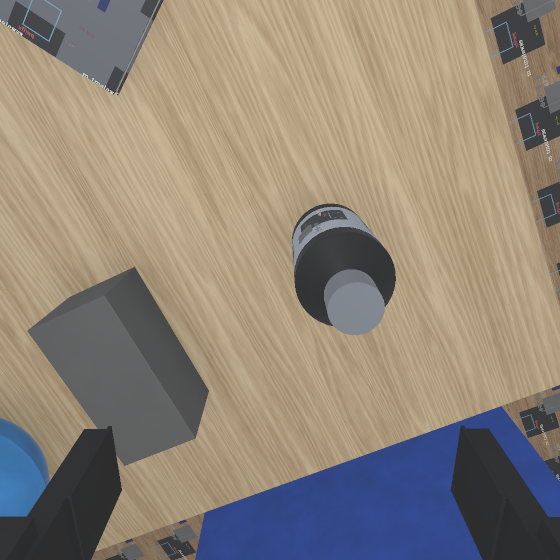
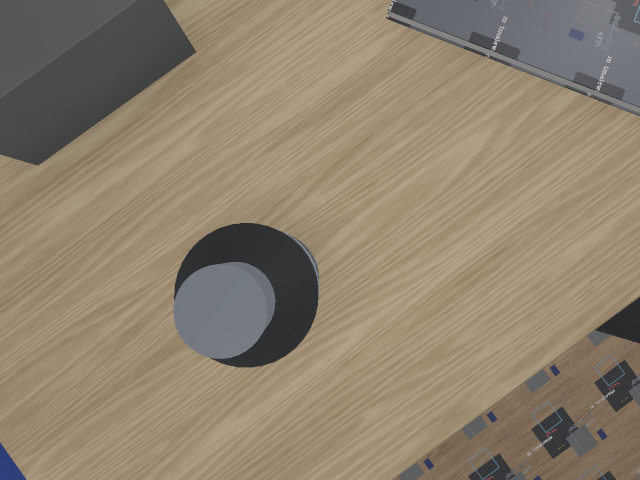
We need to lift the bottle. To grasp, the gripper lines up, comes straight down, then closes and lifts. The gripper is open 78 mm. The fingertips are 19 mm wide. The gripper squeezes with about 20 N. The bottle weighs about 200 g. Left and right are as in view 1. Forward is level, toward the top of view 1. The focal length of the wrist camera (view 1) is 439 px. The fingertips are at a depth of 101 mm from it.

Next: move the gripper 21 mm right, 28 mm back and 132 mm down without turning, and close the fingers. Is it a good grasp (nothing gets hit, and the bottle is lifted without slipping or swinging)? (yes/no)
no

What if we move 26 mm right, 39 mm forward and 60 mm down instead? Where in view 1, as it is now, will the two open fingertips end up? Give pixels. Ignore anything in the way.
(245, 232) and (482, 230)

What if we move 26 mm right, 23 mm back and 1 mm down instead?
(233, 530) and (546, 530)

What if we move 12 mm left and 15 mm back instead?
(77, 508) and (398, 509)

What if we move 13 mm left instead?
(61, 458) and (399, 458)

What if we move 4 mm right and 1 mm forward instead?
(136, 456) and (475, 456)

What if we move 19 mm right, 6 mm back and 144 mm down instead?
(248, 278) and (391, 278)
